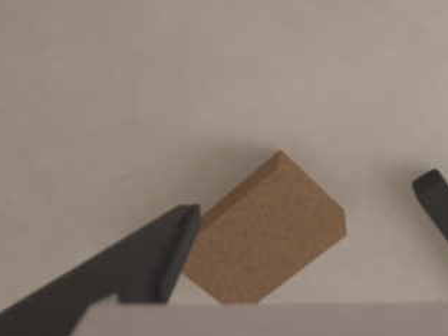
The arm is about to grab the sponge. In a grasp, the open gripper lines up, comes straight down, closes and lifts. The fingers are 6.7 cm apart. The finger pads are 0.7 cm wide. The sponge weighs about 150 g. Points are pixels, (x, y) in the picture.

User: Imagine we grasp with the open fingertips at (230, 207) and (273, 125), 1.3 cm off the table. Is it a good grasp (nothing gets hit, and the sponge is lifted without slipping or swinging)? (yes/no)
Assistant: no
